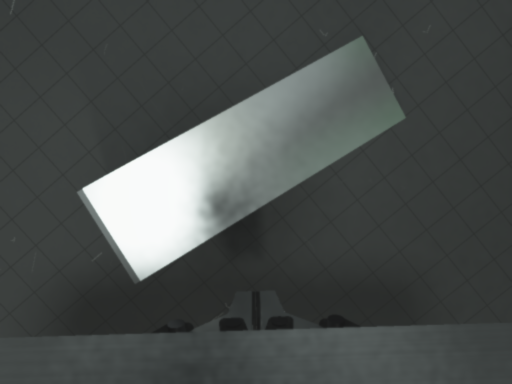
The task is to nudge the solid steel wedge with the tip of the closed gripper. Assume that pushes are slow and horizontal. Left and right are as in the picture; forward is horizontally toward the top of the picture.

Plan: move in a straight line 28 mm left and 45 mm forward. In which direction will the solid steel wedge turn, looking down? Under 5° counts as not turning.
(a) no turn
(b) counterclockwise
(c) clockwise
c

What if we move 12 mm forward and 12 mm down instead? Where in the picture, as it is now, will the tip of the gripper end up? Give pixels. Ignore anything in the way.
[255, 267]

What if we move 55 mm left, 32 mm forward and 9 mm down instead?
[100, 214]
